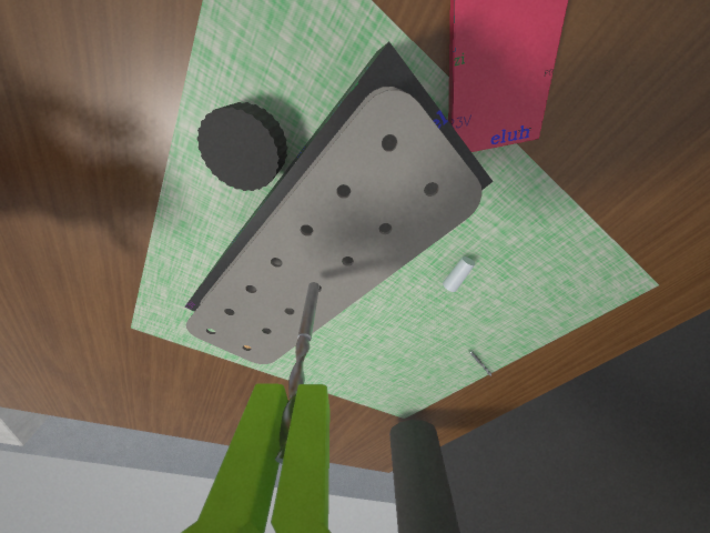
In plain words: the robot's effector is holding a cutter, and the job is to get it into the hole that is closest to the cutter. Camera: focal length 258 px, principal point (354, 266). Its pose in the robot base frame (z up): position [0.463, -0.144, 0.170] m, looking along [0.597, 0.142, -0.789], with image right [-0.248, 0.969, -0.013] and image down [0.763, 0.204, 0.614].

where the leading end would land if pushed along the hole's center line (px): (315, 276)
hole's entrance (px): (316, 288)

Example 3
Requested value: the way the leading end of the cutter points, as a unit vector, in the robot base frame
[0.05, -0.01, -1.00]

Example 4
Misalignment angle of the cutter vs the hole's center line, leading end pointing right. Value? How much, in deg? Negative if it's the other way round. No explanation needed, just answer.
-0.8

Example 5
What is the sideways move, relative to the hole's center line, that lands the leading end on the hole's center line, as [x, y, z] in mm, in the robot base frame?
[6.7, 1.2, 0.0]

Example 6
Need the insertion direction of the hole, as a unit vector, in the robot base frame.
[0.00, 0.00, -1.00]
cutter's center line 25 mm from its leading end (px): (305, 334)

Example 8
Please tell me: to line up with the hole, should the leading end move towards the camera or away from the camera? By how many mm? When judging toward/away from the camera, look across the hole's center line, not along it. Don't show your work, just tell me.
7 mm away

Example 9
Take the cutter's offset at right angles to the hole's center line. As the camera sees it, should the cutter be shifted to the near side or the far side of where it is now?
the far side
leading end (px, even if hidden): (314, 285)
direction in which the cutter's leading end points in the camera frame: [-0.01, -0.58, 0.82]

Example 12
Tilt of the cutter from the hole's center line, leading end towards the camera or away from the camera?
away

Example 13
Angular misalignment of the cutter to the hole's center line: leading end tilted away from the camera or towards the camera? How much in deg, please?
2.9 degrees away
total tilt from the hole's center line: 3.1 degrees
